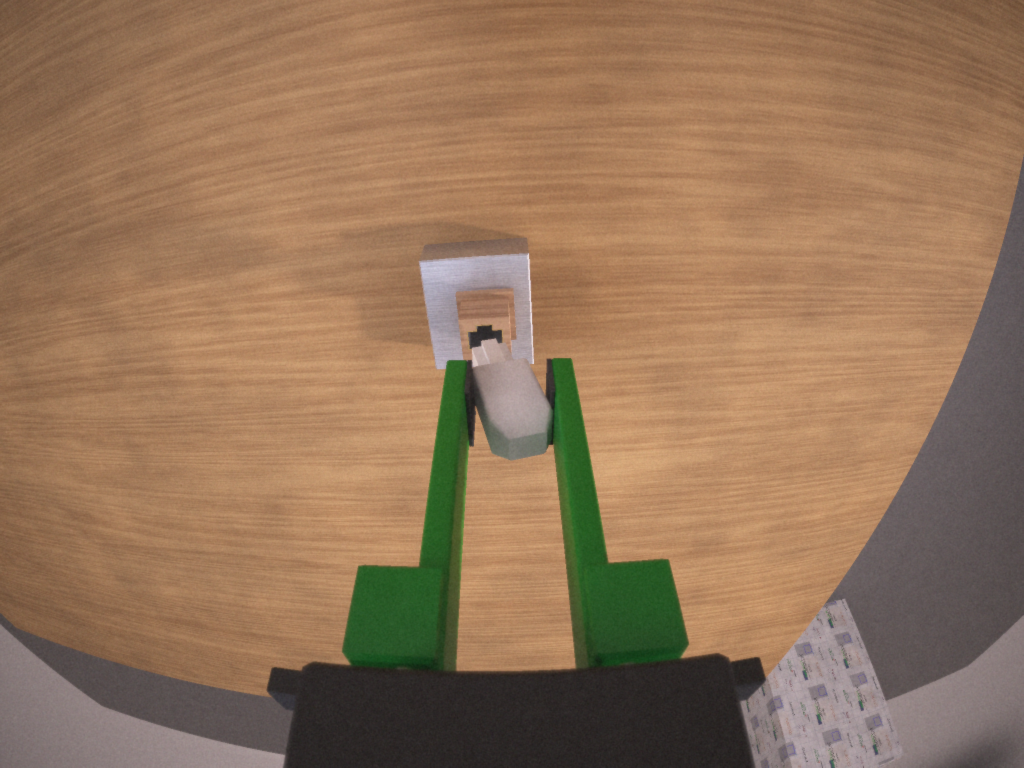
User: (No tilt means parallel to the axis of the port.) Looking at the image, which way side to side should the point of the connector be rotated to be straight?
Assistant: Right
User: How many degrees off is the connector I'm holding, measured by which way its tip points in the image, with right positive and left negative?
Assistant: -15°
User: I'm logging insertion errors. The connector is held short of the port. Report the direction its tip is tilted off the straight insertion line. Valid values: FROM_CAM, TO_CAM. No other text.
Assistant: TO_CAM
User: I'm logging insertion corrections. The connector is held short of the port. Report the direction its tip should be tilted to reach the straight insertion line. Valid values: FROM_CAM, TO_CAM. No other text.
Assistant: FROM_CAM
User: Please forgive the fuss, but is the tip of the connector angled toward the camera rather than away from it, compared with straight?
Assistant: Yes
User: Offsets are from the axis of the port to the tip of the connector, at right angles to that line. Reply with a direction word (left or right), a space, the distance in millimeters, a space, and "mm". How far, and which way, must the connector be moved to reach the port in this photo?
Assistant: left 1.4 mm
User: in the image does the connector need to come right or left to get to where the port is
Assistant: left
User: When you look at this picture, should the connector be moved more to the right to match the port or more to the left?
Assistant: left
